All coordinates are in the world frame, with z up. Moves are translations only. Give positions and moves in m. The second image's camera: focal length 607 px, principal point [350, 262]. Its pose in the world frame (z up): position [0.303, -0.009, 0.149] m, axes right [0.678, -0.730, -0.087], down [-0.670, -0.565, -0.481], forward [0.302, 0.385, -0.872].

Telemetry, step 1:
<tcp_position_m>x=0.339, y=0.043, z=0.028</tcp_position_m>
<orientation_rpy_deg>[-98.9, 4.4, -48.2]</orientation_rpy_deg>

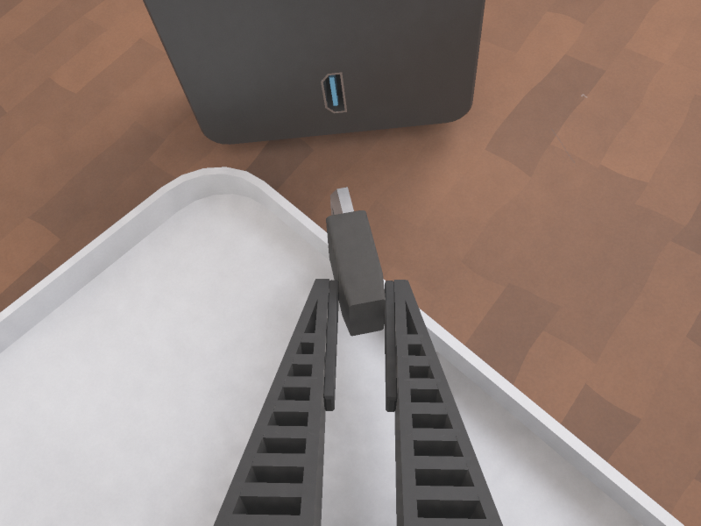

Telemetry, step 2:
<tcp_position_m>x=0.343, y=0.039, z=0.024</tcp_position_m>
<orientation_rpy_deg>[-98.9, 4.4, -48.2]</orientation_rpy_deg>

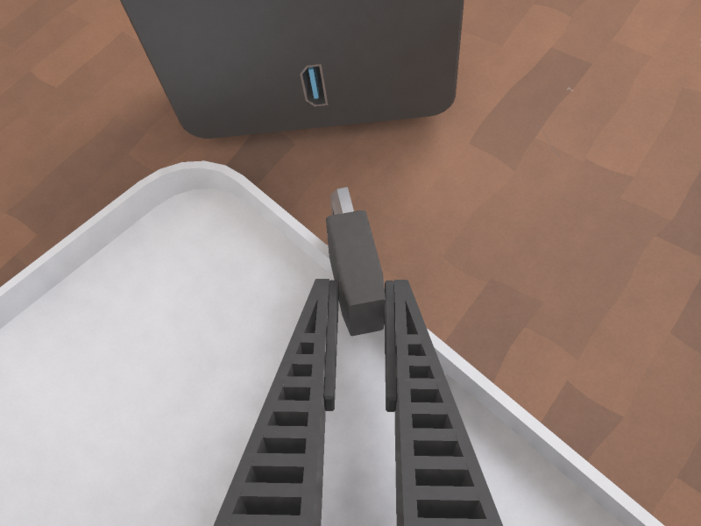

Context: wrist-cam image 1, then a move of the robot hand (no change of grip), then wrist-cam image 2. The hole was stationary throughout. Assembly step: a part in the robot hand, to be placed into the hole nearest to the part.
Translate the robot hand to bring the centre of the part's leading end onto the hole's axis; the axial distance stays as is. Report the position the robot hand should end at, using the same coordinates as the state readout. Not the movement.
x=0.339, y=0.043, z=0.026
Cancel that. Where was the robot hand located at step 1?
x=0.339, y=0.043, z=0.028
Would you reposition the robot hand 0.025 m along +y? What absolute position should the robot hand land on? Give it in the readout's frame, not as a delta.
x=0.343, y=0.064, z=0.024
